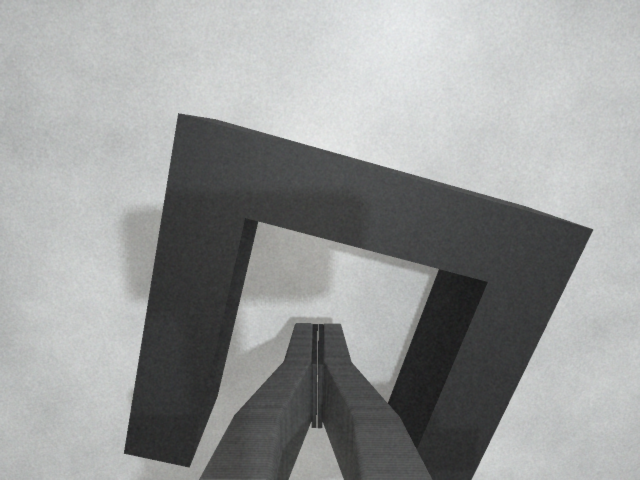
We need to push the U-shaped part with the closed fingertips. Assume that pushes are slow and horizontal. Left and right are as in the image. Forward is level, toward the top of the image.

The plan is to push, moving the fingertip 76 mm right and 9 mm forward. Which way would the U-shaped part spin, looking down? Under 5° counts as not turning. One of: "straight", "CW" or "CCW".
CCW

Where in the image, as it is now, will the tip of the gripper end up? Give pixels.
(550, 329)

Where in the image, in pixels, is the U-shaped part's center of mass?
(343, 296)

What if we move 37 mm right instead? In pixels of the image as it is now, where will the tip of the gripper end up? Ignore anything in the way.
(429, 352)
